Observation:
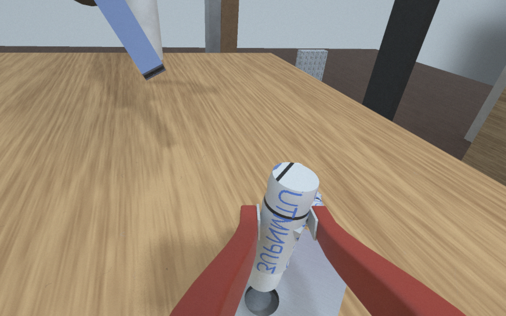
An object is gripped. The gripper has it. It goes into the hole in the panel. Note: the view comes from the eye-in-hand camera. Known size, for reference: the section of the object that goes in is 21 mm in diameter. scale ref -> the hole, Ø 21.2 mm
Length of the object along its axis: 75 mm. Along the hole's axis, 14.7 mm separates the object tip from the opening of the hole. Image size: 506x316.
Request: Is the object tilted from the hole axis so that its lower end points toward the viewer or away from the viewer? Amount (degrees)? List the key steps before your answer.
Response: Lower end at [262, 275]
50 mm back along its center line: [282, 215]
If it were straight, that would be at [272, 214]
The difference has a component of 1.4 px away from the viewer
At about 1.43 px/mm, that's 1.4 / 1.43 = 1.0 mm
Its top leans asin(1.0 / 50) = 1° that way, so its lower end points toward the viewer
Final answer: 1° toward

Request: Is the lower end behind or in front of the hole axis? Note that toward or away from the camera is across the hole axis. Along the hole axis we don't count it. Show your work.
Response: Lower end at [262, 275], hole at [261, 298]
Gap along the axis ≈ 14.7 mm
Pushed straight in, it lands at [259, 289]
Its miss has a component of 7.9 px away from the viewer
Scale that way ≈ 1.55 px/mm
Offset = 7.9 / 1.55 = 5.1 mm
Final answer: Behind
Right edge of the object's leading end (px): [278, 280]
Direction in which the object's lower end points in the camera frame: [-0.18, 0.83, 0.53]
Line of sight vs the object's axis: 36°
